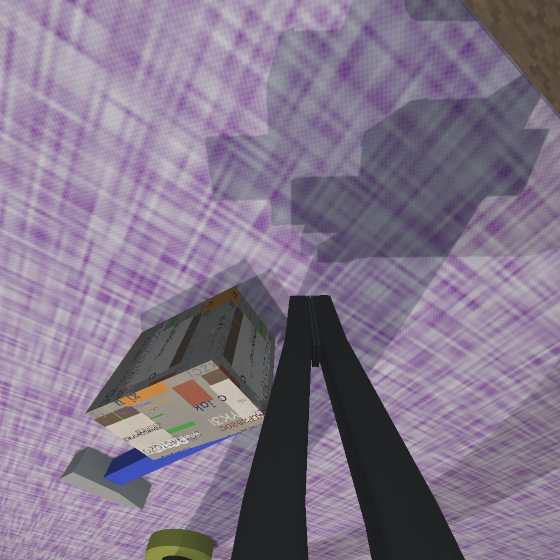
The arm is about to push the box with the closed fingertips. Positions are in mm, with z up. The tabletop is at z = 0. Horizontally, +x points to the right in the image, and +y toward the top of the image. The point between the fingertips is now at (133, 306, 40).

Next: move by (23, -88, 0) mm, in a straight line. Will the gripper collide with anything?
No
